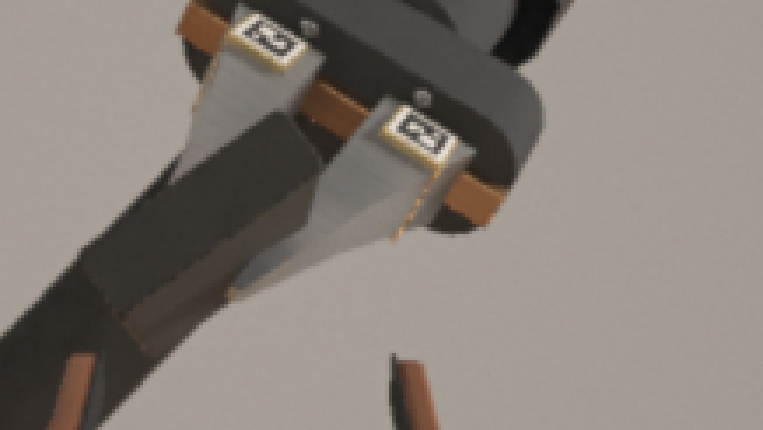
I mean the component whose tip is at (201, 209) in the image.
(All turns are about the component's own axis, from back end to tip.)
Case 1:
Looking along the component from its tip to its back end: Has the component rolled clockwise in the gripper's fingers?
Yes
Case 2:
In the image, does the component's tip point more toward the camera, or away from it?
Toward
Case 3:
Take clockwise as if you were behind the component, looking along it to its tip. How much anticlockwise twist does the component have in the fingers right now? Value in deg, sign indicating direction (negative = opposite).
+20
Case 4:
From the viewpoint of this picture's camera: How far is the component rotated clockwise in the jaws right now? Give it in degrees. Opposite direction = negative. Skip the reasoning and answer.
+20
